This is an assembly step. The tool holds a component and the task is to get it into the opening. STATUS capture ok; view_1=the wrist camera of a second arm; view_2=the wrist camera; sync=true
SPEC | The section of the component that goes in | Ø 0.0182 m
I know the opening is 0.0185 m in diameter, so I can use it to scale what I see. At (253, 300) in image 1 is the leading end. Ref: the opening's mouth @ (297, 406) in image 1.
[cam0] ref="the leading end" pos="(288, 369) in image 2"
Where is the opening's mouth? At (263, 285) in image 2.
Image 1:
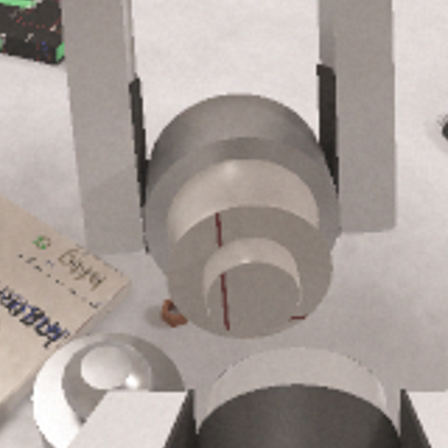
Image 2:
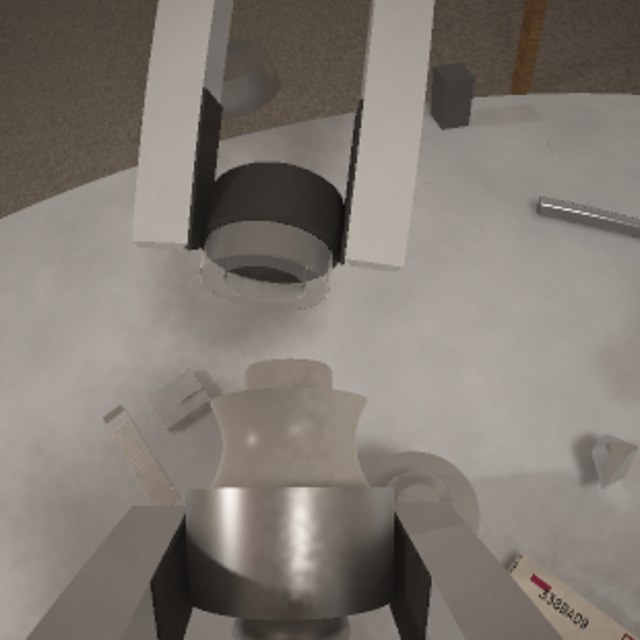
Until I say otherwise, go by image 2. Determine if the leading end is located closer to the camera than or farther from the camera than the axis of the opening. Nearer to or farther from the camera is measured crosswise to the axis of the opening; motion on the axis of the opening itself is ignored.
Closer
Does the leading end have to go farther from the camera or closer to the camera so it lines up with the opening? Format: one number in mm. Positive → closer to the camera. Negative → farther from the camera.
-6
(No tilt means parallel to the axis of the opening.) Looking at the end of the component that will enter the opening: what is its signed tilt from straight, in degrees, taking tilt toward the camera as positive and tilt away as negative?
2.6°
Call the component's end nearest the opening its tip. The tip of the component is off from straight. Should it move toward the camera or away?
away
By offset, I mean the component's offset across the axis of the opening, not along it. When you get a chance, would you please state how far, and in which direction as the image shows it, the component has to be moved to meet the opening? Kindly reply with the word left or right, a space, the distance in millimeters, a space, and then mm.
left 8 mm
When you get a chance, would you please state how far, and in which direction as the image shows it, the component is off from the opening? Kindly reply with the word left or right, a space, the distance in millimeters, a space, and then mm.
right 8 mm
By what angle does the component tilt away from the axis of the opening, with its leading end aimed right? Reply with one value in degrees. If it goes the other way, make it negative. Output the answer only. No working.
-7.9
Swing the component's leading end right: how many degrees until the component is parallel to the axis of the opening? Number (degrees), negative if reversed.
7.9
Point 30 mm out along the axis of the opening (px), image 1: (297, 288)
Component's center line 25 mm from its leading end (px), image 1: (243, 225)
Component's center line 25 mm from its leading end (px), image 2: (289, 490)
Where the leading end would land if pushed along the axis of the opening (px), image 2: (299, 279)
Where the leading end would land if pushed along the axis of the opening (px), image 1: (248, 386)
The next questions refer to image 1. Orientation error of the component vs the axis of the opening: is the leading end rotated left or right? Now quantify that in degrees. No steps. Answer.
7.6 degrees right
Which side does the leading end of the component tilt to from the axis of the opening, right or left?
Right
